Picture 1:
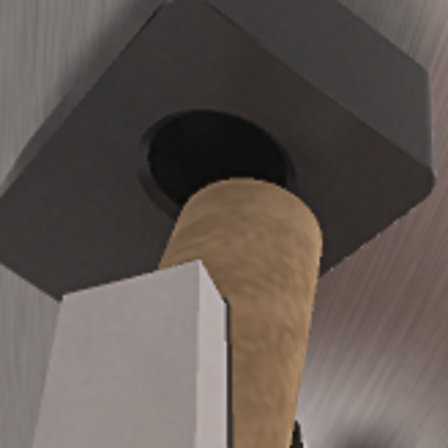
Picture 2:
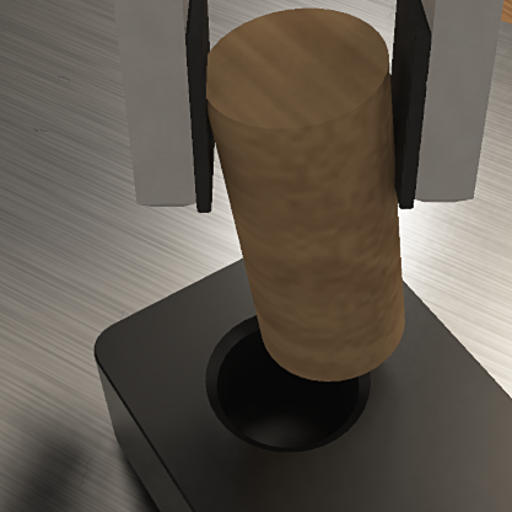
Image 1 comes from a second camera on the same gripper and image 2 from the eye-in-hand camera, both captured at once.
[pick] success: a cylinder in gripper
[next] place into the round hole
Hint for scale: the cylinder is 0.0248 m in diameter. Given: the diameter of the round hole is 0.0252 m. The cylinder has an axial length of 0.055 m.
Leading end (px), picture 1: [248, 239]
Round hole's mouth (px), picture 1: [214, 175]
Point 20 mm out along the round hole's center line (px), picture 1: [189, 256]
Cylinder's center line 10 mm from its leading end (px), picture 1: [238, 276]
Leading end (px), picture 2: [332, 320]
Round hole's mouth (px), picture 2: [288, 377]
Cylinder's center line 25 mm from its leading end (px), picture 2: [317, 221]
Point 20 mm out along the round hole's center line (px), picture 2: [289, 311]
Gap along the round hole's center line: 0.95 cm
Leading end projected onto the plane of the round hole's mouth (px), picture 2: [329, 351]
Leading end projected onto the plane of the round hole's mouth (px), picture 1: [257, 202]
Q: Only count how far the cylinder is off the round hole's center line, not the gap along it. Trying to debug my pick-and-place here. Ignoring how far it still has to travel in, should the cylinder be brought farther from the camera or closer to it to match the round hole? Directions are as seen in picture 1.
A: Closer
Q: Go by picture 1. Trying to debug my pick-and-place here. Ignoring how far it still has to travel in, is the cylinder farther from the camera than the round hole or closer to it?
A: Farther
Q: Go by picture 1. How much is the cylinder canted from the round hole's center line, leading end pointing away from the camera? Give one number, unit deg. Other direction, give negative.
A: 8
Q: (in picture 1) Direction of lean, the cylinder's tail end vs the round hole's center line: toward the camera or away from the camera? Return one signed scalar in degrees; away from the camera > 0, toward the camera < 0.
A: -8
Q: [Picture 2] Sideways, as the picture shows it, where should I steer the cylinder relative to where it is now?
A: Further left
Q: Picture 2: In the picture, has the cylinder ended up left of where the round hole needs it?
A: No
